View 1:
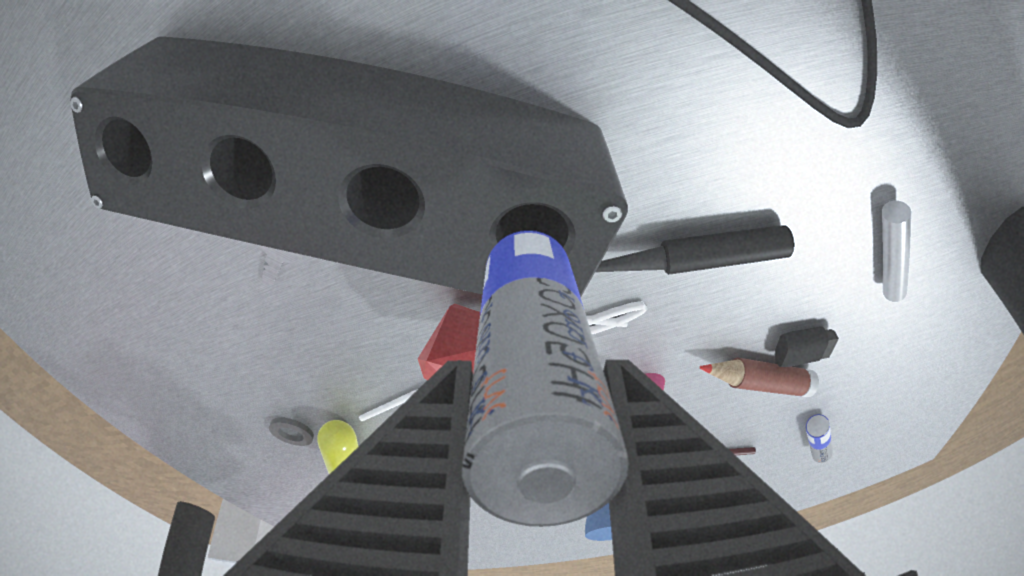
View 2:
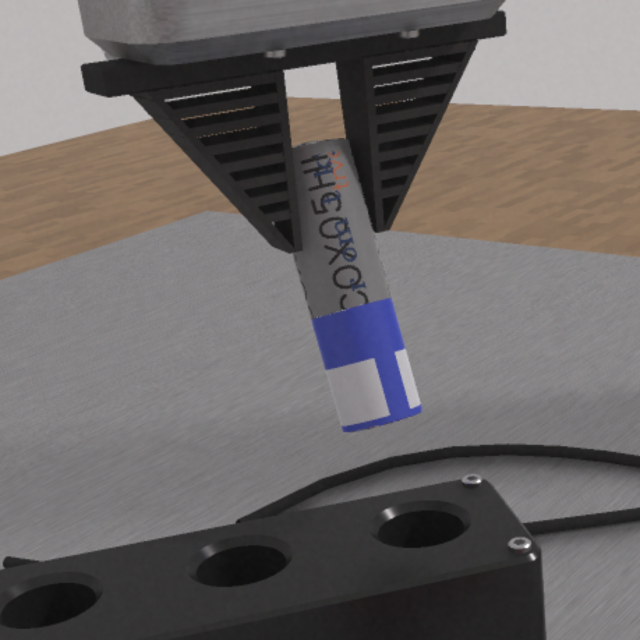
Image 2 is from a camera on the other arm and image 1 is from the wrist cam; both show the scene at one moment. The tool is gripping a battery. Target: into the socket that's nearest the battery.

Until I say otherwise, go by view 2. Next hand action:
Swing the battery's back end 9 deg to the right and 18 deg nearer to the camera, pivoting on its leading end. Move the battery 7 mm to the right and 8 mm nearer to the camera. Then guide it straight in.
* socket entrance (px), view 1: x=532, y=238
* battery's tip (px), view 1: x=527, y=270
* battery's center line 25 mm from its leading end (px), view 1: x=532, y=315
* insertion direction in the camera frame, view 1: [0.00, -0.70, 0.72]
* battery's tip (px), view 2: x=383, y=422
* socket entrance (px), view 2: x=420, y=523
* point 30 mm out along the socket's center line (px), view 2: x=409, y=416
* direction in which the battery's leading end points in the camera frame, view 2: [0.26, 0.96, 0.15]
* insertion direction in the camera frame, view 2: [0.07, 0.90, 0.44]
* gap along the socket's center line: 26 mm
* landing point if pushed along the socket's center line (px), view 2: x=393, y=512
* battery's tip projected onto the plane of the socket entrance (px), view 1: x=525, y=211
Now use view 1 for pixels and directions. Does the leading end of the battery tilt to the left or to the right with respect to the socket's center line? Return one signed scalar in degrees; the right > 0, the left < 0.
-1
